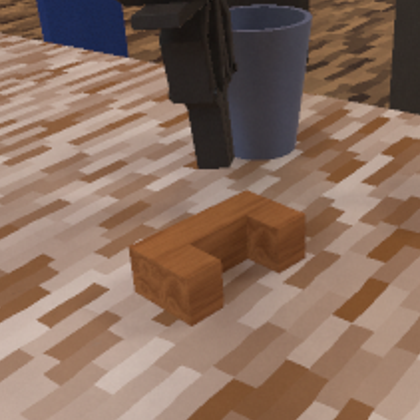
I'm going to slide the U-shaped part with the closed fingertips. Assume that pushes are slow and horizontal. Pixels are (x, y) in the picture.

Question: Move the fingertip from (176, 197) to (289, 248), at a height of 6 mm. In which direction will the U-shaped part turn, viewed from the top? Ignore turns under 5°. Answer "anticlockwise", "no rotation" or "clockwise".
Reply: clockwise
